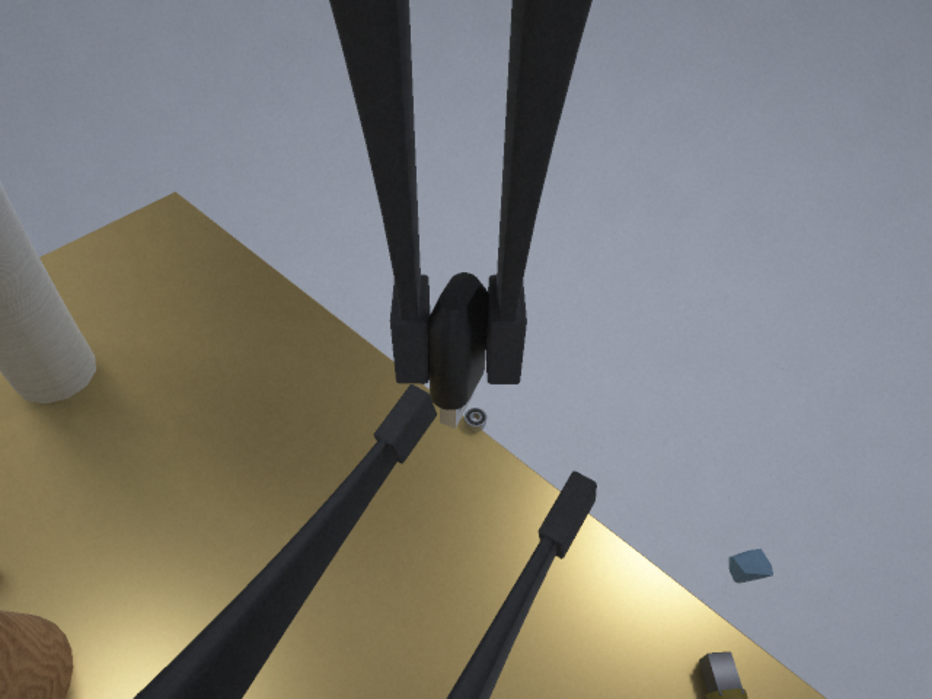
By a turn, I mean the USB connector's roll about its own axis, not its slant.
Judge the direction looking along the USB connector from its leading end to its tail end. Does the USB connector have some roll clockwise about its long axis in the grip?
No
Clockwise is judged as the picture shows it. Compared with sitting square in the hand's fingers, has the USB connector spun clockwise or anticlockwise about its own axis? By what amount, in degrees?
25° clockwise
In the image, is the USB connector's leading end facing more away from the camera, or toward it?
Away
